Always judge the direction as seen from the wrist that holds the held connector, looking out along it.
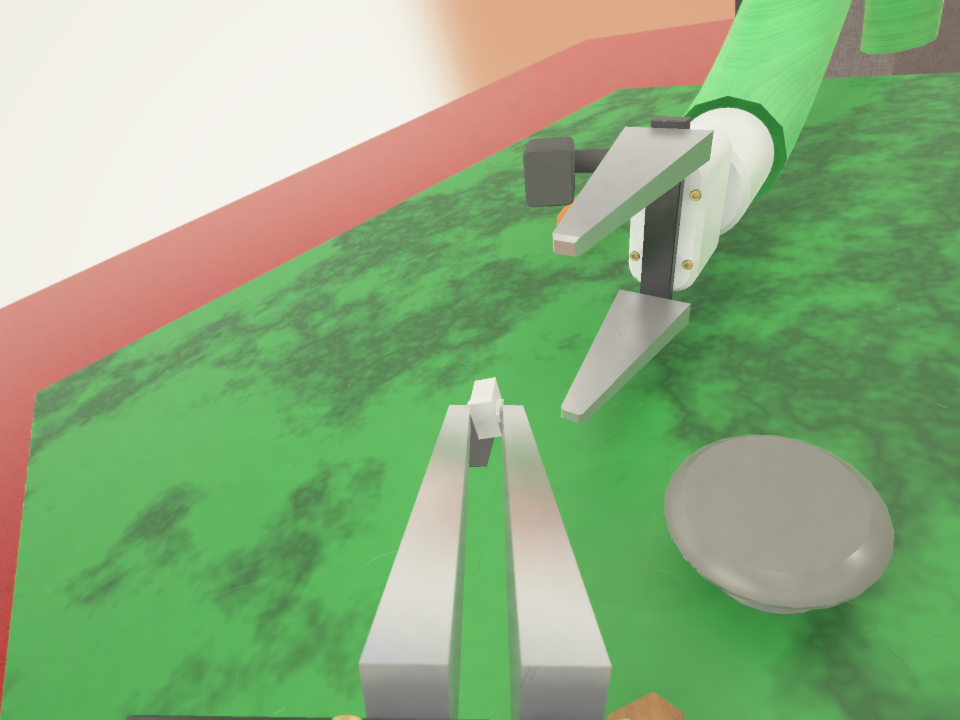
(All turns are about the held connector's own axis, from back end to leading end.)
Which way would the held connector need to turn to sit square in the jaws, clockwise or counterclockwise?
Clockwise
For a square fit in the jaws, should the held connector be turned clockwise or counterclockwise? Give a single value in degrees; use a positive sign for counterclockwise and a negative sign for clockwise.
-15
